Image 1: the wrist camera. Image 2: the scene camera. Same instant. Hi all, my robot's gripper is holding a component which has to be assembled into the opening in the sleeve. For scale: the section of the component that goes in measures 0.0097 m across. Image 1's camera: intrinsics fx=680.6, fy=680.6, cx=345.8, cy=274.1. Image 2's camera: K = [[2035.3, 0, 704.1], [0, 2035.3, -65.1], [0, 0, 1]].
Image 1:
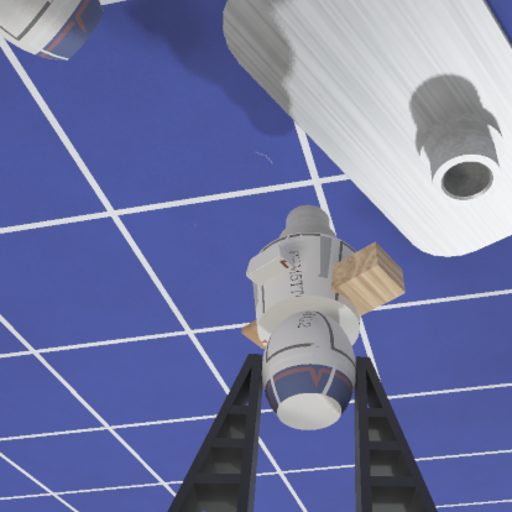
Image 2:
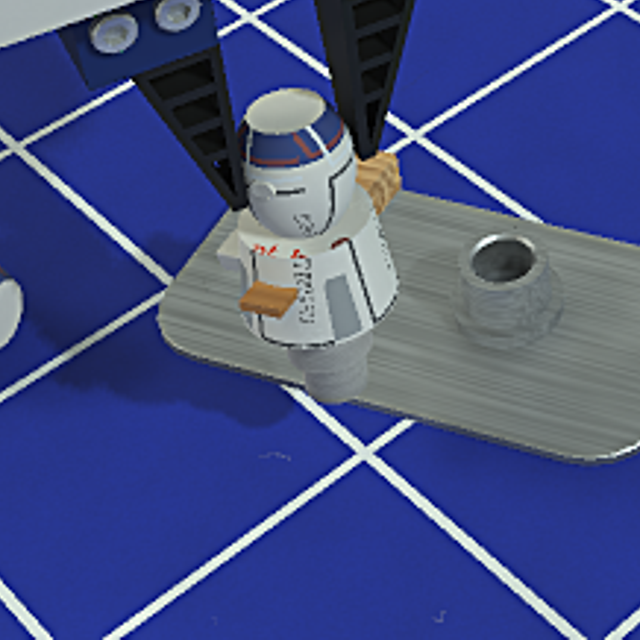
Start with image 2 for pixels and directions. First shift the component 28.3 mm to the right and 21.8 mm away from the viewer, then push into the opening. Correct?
No. Swing the component's back end 5.7° toward the viewer, pivoting on its leading end. Then make that move, and guide it straight in.
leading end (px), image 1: [307, 221]
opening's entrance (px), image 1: [466, 181]
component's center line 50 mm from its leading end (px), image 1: [309, 410]
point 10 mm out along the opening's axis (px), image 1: [473, 214]
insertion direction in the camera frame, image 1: [-0.01, -0.76, 0.65]
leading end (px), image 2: [337, 382]
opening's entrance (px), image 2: [502, 258]
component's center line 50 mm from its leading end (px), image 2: [285, 113]
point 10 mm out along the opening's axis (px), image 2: [497, 213]
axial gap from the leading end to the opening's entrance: 1.8 mm
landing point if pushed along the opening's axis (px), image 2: [339, 391]
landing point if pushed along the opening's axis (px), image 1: [308, 215]
